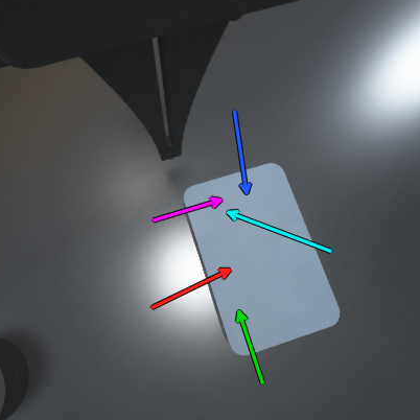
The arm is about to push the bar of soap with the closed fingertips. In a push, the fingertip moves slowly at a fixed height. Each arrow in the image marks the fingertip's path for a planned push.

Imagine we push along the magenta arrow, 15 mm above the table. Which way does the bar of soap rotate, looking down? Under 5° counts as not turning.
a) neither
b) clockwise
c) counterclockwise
b

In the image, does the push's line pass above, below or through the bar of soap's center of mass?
Above it

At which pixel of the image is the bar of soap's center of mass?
(252, 254)
